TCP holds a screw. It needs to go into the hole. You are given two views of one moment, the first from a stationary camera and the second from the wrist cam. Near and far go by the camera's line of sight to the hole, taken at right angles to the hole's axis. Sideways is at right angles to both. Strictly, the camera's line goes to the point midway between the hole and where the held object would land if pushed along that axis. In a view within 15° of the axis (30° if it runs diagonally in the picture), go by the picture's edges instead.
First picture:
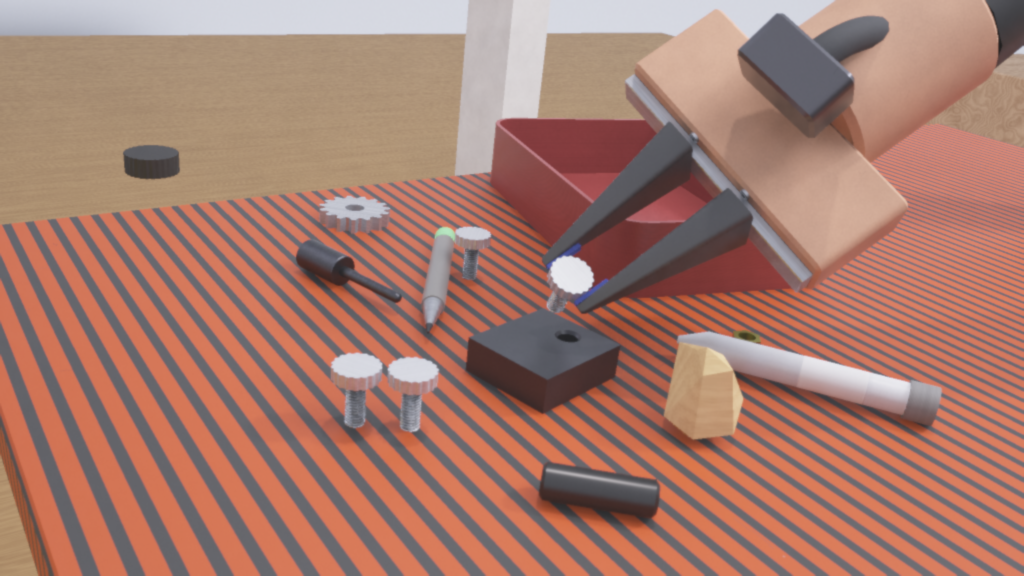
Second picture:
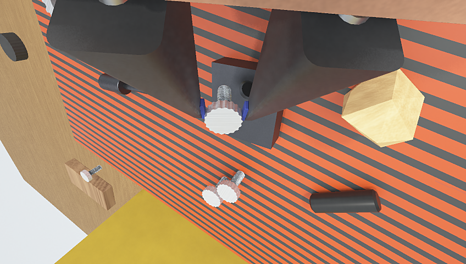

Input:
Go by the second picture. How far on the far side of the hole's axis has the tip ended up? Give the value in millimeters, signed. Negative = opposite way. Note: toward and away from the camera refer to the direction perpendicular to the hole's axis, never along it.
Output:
7.0
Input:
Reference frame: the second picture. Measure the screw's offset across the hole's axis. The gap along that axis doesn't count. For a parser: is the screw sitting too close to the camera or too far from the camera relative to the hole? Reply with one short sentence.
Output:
It is too far from the camera.
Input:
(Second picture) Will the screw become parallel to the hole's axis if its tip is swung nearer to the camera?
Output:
Yes
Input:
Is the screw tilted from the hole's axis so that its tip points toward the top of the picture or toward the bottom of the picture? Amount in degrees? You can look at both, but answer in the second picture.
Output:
31° up
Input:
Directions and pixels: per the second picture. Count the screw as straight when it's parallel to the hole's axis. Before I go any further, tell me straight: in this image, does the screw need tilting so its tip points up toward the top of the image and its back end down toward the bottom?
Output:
No
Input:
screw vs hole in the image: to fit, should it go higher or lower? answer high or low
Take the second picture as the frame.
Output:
low
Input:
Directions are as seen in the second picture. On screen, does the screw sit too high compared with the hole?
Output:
Yes
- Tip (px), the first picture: [554, 306]
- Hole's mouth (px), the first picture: [568, 336]
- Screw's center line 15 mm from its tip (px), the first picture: [564, 288]
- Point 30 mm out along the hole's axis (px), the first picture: [576, 274]
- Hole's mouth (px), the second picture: [247, 90]
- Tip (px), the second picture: [224, 90]
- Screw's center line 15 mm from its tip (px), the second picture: [223, 107]
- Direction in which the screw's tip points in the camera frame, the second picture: [0.00, -0.74, 0.68]
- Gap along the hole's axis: 10.4 mm
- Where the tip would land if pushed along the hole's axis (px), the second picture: [232, 85]
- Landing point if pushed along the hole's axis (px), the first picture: [552, 326]
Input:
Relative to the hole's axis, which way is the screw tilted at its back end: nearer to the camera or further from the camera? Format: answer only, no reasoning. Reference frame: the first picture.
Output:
Nearer
